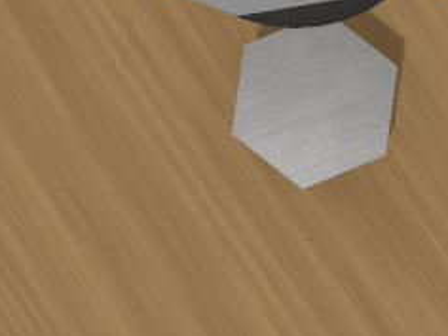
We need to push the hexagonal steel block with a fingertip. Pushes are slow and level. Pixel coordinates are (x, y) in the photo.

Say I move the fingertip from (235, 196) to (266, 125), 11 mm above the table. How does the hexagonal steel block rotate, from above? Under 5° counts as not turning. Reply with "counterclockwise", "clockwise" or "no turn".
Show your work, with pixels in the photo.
In the photo, it goes mostly up.
The center of mass is at (317, 100).
The push's line passes left of the center of mass.
Pushing up, left of the center of mass, turns it clockwise.
Answer: clockwise
